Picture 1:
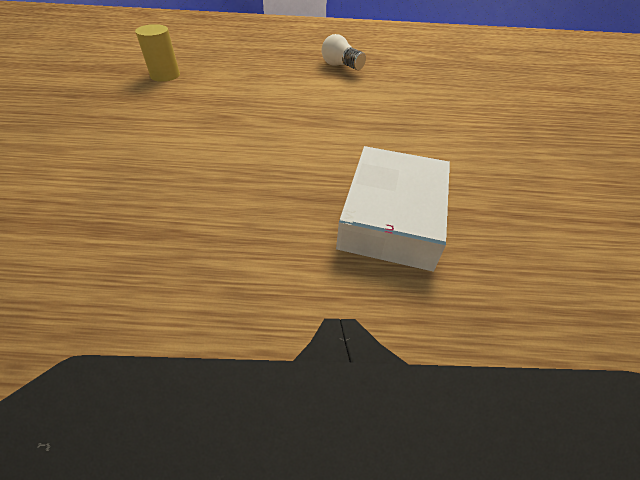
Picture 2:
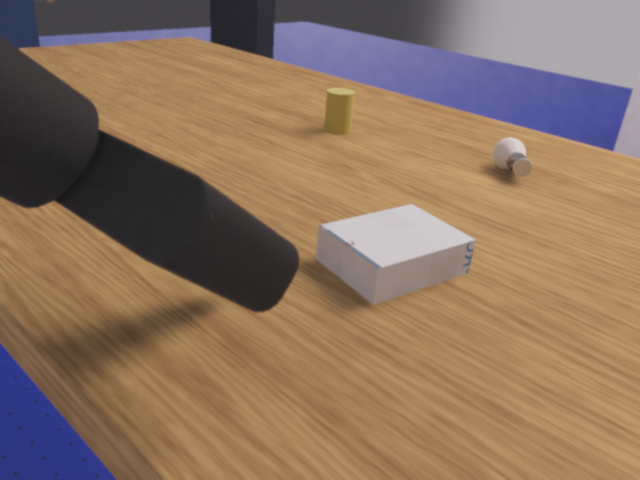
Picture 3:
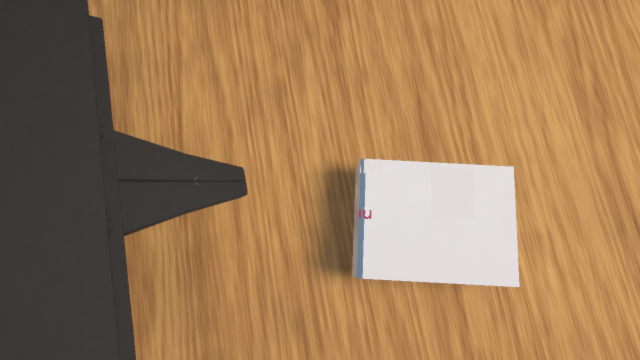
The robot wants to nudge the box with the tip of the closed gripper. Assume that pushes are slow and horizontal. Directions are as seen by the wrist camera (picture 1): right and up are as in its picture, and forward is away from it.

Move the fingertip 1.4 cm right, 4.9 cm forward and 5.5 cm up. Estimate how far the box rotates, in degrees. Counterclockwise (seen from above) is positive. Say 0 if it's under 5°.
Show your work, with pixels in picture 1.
The push goes from (339, 324) to (360, 206).
In picture 1, it goes mostly up.
The center of mass is at (395, 203). Projected to the push's height, it's at (398, 194).
The push's line passes left of the center of mass.
Pushing up, left of the center of mass, turns it clockwise.
Answer: -12

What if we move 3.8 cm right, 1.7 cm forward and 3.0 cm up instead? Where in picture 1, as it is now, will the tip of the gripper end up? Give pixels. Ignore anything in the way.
(416, 252)
